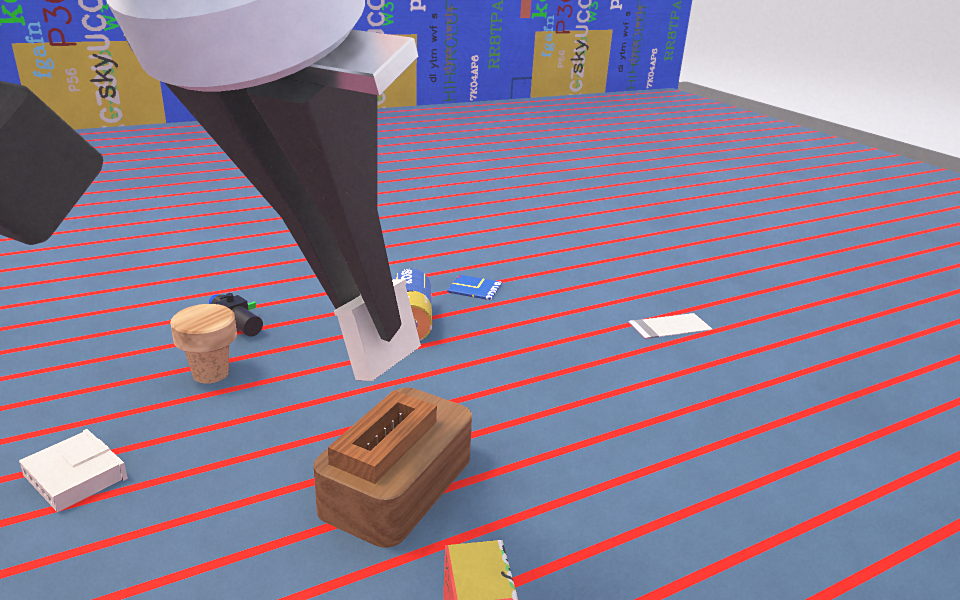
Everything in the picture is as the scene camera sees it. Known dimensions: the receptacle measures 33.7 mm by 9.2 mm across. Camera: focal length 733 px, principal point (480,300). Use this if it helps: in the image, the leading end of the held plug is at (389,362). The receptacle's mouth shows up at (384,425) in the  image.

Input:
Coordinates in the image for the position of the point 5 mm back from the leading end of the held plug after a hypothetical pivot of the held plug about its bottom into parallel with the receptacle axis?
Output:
(389,352)
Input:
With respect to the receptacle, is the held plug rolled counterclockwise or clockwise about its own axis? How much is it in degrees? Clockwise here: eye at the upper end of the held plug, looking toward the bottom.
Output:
clockwise, 2°
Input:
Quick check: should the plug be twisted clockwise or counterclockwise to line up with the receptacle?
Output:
counterclockwise
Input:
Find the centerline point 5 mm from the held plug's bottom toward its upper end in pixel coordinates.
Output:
(386,351)
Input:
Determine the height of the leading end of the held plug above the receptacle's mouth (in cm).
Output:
3.1 cm
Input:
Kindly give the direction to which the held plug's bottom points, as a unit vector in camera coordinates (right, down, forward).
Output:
[0.21, 0.93, 0.29]
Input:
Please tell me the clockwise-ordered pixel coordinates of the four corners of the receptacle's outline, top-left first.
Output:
(351,443), (397,402), (415,408), (370,451)
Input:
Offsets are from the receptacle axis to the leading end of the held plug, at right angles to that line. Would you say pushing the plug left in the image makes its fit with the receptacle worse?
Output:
No
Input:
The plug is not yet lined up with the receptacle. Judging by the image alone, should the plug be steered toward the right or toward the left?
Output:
Toward the left
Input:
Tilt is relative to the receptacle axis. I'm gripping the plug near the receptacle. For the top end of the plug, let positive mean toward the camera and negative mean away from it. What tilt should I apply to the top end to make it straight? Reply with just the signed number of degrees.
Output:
12
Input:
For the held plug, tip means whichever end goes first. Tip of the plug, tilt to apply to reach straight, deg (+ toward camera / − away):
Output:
-12°
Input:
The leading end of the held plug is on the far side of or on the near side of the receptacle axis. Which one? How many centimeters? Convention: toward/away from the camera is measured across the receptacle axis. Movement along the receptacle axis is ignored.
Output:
0.0 cm
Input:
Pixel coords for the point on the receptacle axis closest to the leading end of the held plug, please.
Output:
(383,362)
